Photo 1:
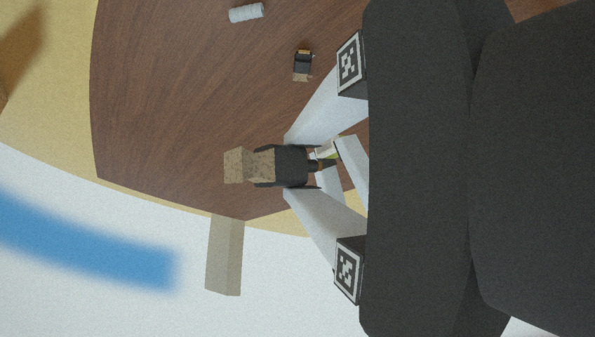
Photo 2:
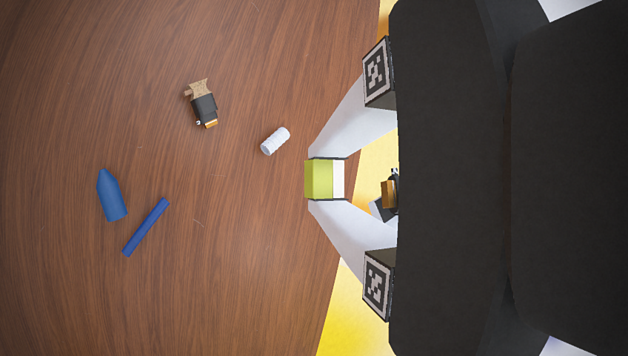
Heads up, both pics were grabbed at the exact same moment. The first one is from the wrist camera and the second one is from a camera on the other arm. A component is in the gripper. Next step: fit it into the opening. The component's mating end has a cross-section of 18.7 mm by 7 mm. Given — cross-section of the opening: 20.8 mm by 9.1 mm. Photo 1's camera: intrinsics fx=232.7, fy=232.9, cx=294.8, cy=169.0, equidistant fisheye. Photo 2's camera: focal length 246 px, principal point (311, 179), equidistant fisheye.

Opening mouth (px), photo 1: (323, 146)
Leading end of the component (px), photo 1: (314, 167)
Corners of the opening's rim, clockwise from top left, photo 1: (315, 145), (330, 137), (332, 147), (317, 154)
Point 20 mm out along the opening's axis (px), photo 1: (305, 144)
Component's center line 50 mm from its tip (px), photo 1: (255, 166)
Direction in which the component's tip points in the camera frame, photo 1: [0.79, 0.00, 0.61]
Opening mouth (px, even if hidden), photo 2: (338, 179)
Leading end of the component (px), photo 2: (384, 194)
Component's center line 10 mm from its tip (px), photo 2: (394, 194)
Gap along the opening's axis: 23.6 mm
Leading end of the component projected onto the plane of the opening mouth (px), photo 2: (358, 195)
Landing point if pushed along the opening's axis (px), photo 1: (336, 167)
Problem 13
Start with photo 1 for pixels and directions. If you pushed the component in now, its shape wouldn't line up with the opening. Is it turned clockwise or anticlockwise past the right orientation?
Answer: It's turned clockwise past it.
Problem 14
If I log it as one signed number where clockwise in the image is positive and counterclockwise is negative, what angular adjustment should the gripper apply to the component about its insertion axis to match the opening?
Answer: -11.2°
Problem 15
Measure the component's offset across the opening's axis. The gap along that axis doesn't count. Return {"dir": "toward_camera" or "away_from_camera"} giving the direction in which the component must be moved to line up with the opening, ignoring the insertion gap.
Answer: {"dir": "away_from_camera"}
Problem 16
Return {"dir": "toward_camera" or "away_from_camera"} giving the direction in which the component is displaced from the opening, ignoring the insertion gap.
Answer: {"dir": "toward_camera"}
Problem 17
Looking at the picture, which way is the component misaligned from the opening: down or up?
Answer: Down
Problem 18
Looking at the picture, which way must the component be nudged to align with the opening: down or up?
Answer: Up
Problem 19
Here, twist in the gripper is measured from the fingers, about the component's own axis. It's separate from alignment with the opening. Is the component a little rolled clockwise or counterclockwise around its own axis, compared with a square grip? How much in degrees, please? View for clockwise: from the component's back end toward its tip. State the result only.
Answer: Counterclockwise, 5.0°
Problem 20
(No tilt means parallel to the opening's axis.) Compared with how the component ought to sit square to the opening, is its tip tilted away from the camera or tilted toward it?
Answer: Away from the camera
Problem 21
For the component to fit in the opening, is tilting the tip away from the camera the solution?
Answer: No
